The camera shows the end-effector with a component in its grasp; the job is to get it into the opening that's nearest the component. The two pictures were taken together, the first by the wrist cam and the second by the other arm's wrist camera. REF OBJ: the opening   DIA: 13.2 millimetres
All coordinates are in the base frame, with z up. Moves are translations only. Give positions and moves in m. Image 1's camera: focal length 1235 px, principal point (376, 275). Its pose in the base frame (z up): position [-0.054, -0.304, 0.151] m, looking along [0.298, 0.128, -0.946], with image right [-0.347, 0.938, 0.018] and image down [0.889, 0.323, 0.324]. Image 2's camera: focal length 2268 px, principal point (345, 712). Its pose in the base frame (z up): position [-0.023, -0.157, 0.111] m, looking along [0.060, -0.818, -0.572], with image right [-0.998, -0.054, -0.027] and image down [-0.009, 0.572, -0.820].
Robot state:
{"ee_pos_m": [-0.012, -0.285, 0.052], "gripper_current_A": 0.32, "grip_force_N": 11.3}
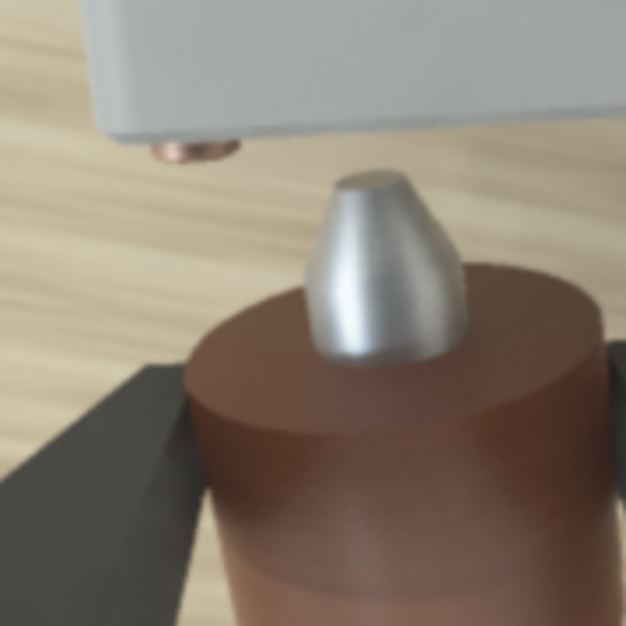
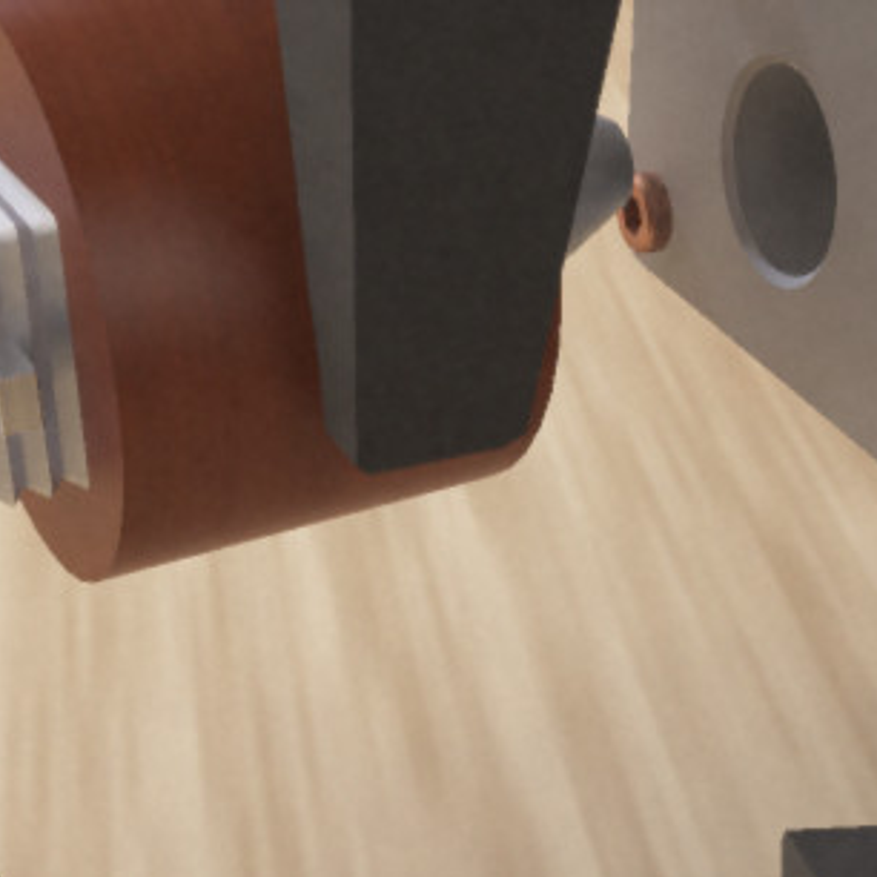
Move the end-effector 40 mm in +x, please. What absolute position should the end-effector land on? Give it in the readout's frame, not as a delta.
[0.028, -0.285, 0.052]
